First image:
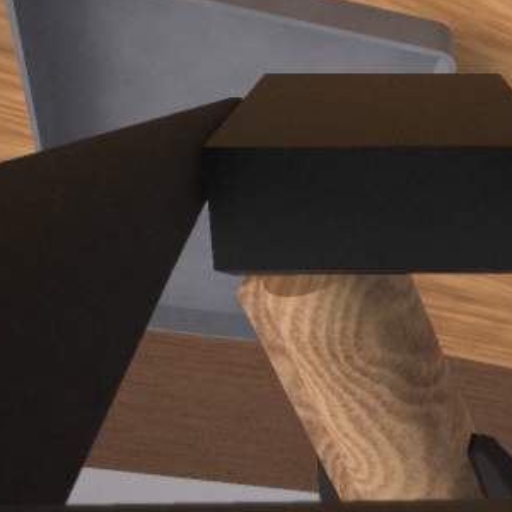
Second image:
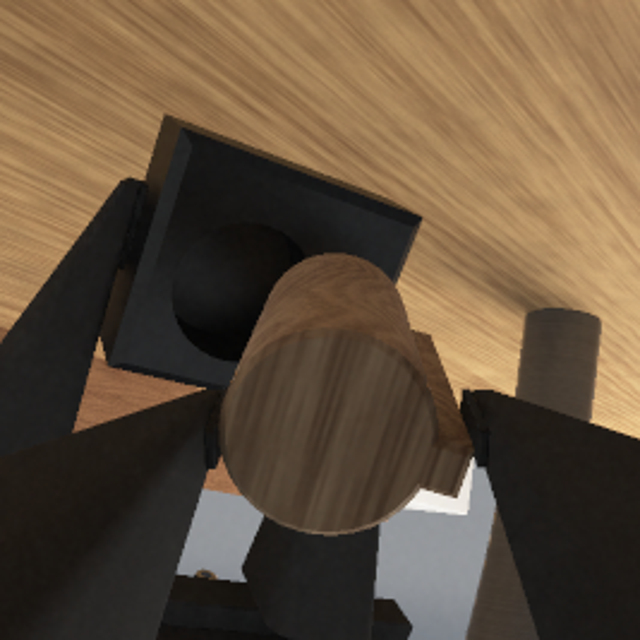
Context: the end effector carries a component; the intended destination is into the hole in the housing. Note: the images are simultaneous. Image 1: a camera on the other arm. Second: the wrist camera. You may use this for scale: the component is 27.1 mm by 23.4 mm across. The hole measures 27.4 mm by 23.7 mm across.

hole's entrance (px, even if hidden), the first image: (411, 218)
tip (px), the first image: (325, 253)
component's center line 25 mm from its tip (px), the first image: (379, 374)
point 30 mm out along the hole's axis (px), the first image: (409, 376)
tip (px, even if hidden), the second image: (335, 324)
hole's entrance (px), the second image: (245, 294)
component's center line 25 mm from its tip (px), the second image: (333, 366)
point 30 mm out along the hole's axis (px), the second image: (296, 362)
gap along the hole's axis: 6.7 mm
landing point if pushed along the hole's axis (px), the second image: (323, 311)
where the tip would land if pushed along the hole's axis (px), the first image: (323, 216)

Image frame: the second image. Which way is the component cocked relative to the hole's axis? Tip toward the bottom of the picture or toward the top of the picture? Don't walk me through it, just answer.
down

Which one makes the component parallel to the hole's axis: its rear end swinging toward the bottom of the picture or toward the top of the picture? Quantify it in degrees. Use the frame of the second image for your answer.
down, 7°

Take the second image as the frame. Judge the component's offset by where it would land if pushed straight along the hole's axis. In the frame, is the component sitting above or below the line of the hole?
Below

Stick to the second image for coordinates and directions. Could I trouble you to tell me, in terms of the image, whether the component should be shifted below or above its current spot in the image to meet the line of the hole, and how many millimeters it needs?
Above, 4.6 mm

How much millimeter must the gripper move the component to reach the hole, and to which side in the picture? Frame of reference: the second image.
13.3 mm to the left

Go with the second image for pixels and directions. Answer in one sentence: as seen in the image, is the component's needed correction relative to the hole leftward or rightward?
Its needed correction is leftward.

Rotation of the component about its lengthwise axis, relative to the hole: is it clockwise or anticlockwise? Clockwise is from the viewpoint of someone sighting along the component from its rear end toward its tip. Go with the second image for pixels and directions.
anticlockwise

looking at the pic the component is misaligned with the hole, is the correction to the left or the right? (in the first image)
to the right

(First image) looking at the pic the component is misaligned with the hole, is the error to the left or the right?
to the left

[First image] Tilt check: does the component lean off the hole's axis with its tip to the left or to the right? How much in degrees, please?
left, 21°

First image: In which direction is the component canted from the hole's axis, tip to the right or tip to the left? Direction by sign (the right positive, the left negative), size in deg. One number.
-21
